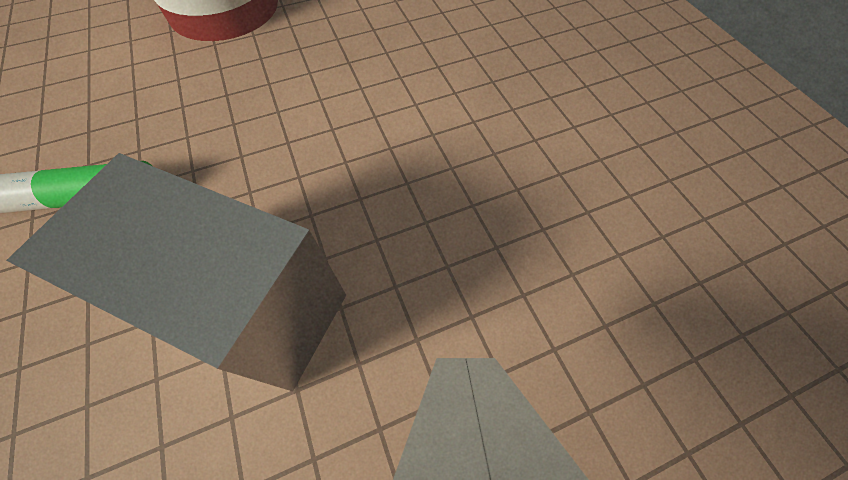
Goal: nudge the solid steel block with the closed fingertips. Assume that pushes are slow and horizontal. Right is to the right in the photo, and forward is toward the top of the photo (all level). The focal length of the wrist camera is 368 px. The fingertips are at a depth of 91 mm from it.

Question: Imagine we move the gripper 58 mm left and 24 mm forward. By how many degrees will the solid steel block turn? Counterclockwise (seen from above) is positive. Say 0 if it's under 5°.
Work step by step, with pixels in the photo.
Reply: The push goes from [464, 376] to [248, 286].
In the photo, it goes mostly left.
The center of mass is at [212, 281]. Projected to the push's height, it's at [187, 263].
The push's line passes through the center of mass.
Pushing left, through the center of mass, slides it with almost no turn.
Answer: 0

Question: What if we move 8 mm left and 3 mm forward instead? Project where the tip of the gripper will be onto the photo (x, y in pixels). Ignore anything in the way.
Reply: [429, 362]
